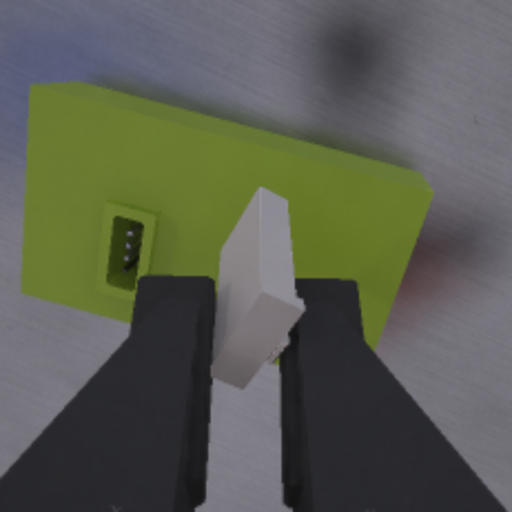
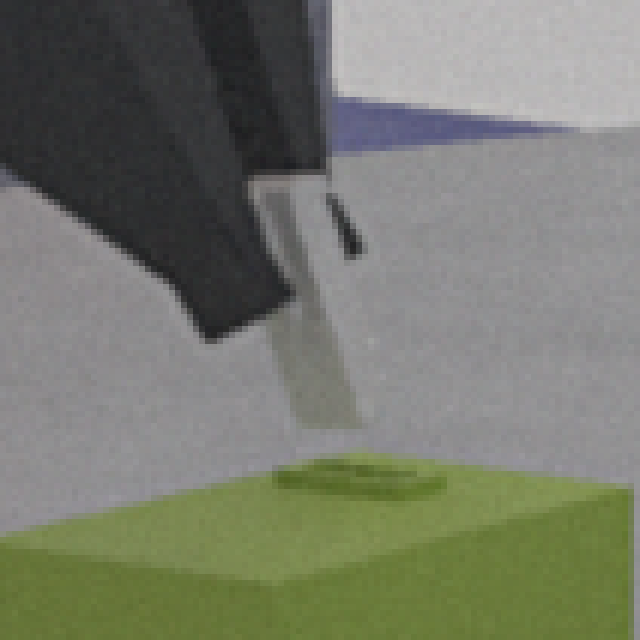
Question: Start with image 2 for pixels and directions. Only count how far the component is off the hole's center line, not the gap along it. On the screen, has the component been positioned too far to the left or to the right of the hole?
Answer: It has been positioned too far to the left.
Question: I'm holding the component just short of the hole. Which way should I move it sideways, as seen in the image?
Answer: Right.
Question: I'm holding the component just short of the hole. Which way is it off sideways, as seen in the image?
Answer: Left.
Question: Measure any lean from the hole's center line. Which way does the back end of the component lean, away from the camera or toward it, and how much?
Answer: Toward the camera, 2 degrees.
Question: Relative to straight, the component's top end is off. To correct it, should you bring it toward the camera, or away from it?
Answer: away
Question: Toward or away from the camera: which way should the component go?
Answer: Away from the camera
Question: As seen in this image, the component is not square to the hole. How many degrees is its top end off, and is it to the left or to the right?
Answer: 17 degrees, to the left
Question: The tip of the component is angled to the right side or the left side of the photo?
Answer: It is angled to the right side.
